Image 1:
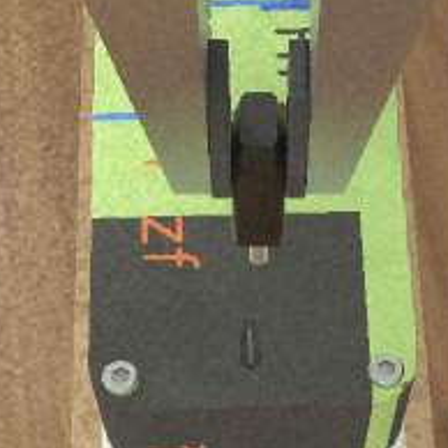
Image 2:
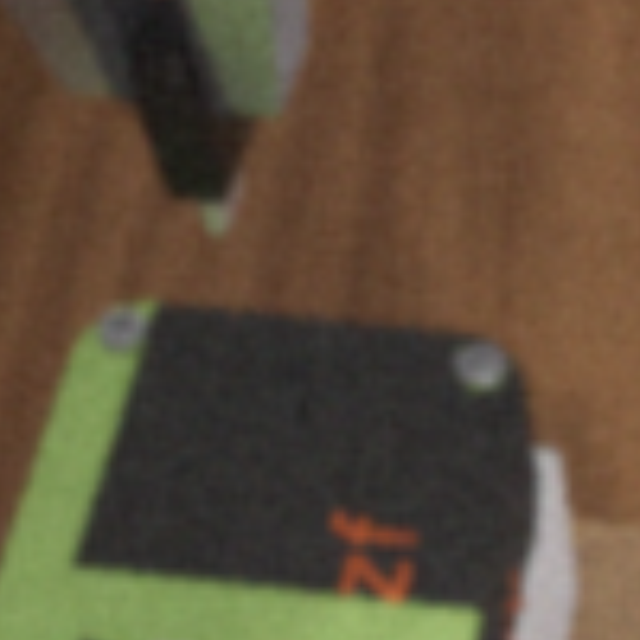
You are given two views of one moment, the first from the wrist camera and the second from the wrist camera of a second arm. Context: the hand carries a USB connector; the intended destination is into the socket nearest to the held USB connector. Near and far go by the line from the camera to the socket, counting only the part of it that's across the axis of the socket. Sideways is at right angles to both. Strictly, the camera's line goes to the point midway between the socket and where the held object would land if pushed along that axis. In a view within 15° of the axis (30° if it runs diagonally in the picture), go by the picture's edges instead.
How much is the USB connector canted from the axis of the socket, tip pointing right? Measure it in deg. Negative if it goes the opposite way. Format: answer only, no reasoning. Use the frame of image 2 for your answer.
0
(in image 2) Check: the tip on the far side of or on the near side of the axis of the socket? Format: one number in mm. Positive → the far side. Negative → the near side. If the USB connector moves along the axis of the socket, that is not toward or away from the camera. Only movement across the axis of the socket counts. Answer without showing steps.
2.0
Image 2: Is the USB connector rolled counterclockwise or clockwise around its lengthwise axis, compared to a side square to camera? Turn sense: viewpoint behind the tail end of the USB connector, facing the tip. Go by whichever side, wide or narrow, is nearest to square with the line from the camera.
Clockwise
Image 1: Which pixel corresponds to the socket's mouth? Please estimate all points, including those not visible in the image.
(250, 343)
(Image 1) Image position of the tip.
(258, 240)
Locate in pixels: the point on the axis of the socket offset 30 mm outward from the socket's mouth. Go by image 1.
(248, 243)
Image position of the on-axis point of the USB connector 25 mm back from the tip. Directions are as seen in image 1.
(258, 125)
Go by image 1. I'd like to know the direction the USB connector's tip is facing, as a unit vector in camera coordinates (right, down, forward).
[0.00, 0.36, 0.93]
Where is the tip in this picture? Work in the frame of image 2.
(226, 203)
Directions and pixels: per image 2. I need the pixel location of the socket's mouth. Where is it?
(294, 396)
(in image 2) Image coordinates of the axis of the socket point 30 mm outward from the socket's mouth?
(242, 236)
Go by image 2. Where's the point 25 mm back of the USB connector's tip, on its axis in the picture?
(170, 32)
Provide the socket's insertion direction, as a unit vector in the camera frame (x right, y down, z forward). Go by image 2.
[0.01, 0.51, 0.86]
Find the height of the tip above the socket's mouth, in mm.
33.3 mm
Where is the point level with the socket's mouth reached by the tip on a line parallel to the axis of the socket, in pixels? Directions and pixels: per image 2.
(285, 384)
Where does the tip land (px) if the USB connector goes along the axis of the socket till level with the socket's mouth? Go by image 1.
(258, 351)
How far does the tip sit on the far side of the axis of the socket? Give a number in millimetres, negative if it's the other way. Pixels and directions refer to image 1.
-1.5
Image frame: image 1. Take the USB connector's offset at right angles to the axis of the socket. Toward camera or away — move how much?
1.5 mm away from the camera.
